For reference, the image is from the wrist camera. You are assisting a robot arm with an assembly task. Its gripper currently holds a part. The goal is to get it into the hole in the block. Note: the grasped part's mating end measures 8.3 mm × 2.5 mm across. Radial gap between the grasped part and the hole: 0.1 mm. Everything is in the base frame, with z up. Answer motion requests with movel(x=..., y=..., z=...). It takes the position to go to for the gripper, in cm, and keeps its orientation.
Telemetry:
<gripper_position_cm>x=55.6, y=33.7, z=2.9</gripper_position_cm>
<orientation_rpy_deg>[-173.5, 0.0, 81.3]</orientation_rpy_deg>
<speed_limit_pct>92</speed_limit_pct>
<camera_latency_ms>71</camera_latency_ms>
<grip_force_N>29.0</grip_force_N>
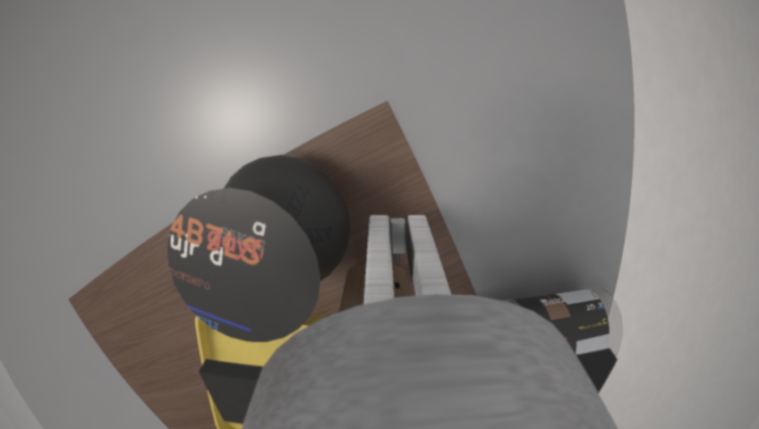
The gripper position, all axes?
x=55.6, y=33.7, z=2.9
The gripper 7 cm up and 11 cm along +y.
movel(x=55.6, y=44.7, z=9.9)
